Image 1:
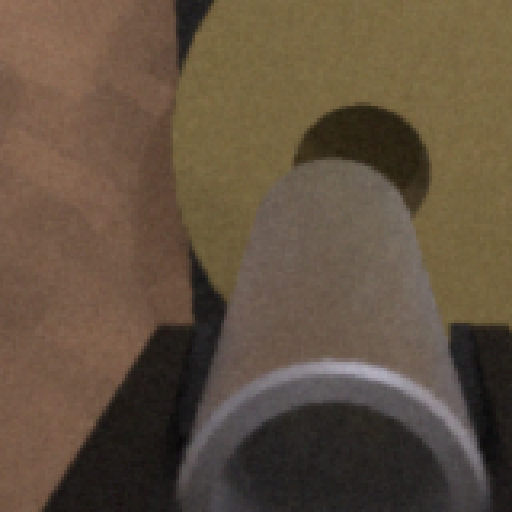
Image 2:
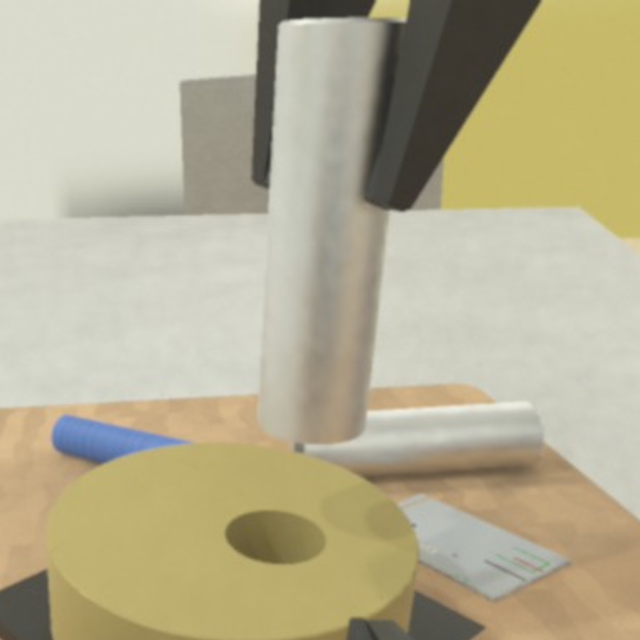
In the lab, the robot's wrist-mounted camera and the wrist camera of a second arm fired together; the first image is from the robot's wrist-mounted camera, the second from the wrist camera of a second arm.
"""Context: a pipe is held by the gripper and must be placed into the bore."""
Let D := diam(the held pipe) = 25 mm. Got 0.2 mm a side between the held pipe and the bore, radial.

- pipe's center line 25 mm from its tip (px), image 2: (319, 320)
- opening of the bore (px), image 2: (275, 535)
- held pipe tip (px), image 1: (332, 238)
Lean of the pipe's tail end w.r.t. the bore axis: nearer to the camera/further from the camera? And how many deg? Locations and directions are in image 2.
0 deg
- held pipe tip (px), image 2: (310, 421)
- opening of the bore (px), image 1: (361, 172)
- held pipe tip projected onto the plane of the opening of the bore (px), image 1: (332, 192)
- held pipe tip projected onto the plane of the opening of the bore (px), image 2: (300, 540)
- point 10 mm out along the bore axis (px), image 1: (362, 184)
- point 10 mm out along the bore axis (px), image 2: (277, 501)
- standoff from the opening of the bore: 33 mm
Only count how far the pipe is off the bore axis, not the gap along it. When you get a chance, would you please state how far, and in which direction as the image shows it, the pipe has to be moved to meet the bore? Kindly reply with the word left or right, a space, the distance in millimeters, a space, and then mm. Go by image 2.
left 6 mm
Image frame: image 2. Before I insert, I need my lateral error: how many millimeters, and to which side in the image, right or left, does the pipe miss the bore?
6 mm, right
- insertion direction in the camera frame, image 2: [0.02, 0.92, 0.40]
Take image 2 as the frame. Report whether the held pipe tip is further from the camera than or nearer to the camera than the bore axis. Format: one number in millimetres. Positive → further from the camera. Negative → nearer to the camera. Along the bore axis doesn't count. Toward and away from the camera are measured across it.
-1
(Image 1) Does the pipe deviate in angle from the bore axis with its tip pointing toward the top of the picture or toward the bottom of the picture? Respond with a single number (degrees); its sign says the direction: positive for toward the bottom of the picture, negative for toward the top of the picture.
0
